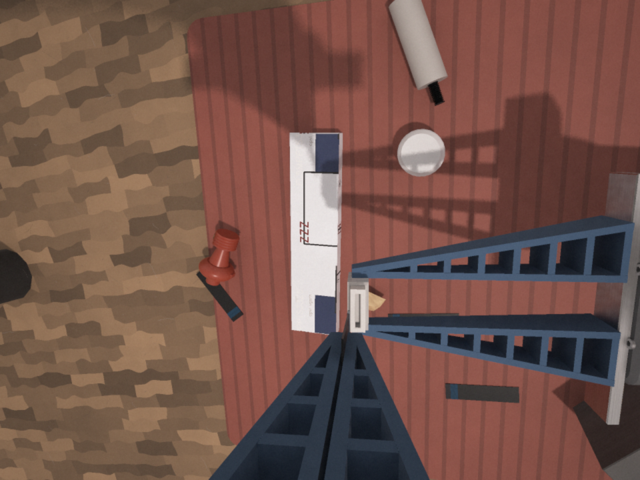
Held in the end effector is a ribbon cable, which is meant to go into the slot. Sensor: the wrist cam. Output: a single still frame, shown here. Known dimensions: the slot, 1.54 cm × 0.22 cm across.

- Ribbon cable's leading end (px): [349, 328]
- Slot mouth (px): [357, 311]
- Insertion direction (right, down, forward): [0.10, -0.19, 0.98]
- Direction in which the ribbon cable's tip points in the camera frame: [0.10, 0.03, 0.99]
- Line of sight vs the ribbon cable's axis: 10 degrees
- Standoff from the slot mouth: 19.0 mm
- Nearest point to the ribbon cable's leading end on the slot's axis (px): [357, 328]
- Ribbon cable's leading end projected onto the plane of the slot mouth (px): [350, 311]
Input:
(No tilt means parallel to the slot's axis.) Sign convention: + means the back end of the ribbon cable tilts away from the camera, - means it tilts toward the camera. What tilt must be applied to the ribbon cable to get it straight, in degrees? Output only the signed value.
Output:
+13
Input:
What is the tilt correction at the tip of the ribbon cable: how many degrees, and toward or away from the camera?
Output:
13° toward the camera
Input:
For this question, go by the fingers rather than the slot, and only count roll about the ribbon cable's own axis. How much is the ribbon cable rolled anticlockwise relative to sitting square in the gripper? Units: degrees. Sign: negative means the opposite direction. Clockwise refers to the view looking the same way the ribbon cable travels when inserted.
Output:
0
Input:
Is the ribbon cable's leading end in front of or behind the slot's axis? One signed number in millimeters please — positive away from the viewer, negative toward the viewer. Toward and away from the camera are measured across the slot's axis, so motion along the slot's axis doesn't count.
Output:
0.3
